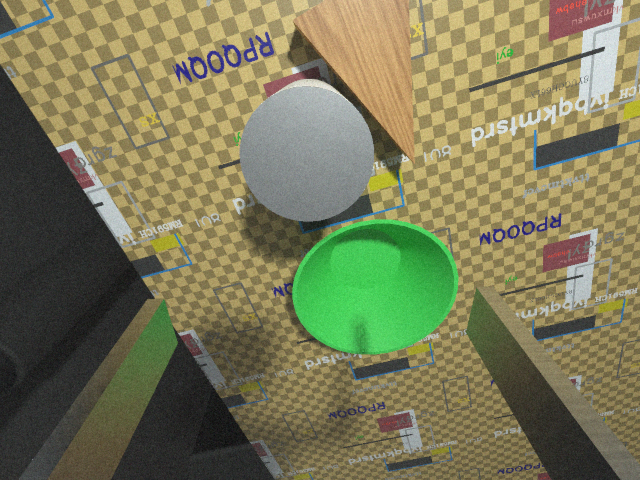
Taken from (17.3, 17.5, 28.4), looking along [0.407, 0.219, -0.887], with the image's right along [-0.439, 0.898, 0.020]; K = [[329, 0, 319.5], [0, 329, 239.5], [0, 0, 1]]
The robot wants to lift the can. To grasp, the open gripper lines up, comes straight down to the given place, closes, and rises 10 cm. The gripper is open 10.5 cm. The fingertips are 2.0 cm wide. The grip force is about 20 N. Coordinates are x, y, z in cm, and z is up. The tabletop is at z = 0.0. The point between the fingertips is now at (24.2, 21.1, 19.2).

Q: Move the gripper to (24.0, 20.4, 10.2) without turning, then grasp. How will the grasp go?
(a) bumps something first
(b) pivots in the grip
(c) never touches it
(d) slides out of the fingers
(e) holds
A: d
